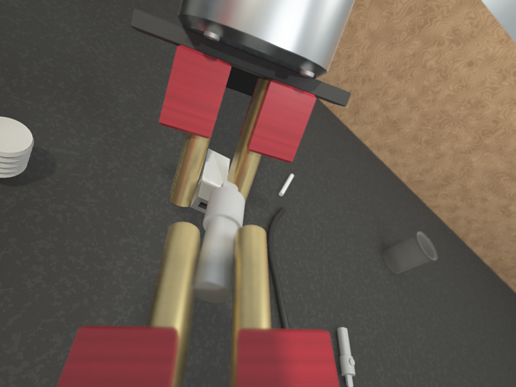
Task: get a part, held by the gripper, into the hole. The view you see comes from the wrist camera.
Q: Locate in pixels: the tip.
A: [230, 183]
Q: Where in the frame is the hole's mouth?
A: [207, 207]
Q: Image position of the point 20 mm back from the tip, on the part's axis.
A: [223, 220]
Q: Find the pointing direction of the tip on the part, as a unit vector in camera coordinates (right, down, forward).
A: [0.04, -0.61, 0.80]
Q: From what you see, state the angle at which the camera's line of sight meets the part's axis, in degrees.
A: 36
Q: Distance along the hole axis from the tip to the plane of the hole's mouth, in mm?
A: 1.6 mm
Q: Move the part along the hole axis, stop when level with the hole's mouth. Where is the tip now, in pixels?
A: [230, 181]
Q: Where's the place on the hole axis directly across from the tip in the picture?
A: [206, 210]
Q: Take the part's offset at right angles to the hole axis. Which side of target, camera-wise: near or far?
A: Near.
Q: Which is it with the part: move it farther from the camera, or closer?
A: Move it farther from the camera, 15.2 mm.
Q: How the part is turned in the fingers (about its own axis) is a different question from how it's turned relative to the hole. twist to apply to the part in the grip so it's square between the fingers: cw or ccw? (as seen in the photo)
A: ccw
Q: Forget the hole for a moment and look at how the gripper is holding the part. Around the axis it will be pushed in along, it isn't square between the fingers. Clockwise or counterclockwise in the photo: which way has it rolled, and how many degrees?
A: clockwise, 25 degrees
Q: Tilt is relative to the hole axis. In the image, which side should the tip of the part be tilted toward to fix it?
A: Left
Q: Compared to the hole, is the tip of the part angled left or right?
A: Right.
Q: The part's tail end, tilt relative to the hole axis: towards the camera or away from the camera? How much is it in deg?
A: 3 deg towards
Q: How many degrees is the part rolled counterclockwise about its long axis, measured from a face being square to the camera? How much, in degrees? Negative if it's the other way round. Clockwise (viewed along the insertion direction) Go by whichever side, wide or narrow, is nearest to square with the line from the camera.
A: -19
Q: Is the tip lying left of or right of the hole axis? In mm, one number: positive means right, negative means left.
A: 7.5
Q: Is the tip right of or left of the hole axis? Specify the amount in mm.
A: 7.5 mm right
